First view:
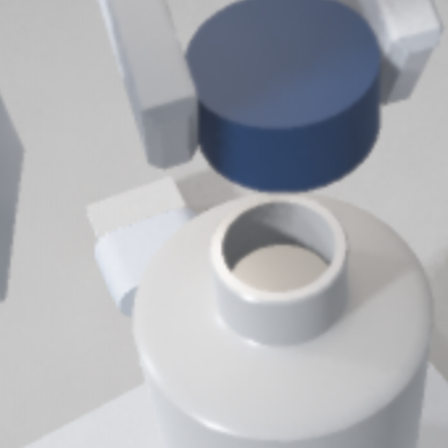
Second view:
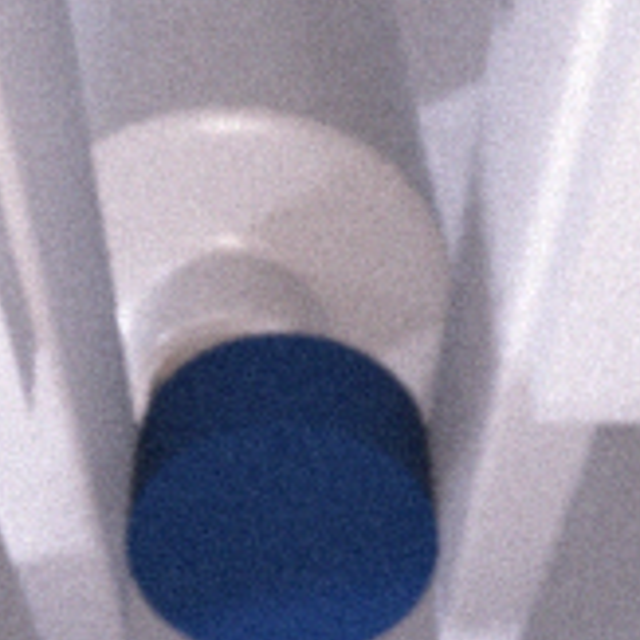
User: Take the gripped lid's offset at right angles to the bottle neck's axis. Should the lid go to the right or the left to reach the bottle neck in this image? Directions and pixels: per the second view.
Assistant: The left
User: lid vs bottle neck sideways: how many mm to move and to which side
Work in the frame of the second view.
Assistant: 4.3 mm, left
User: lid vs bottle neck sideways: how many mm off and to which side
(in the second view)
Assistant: 4.3 mm, right
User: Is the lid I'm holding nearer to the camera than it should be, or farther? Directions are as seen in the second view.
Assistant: It's nearer than it should be.
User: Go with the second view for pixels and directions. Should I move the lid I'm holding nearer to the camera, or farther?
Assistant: I should move it farther.
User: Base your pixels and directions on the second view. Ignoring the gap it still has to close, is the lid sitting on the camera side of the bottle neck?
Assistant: Yes
